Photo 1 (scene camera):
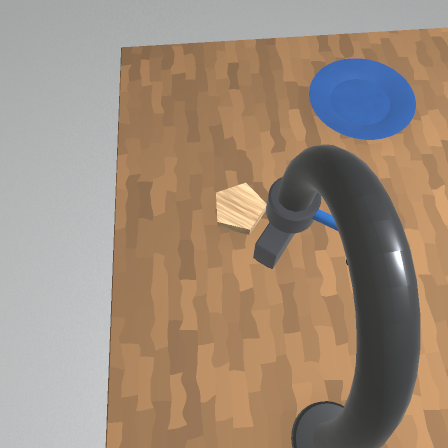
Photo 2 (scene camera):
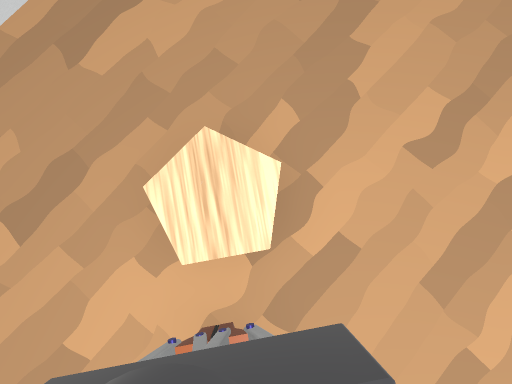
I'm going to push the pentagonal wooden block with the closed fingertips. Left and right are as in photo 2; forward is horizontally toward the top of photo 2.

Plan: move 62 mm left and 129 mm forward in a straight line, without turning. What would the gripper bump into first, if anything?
The pentagonal wooden block
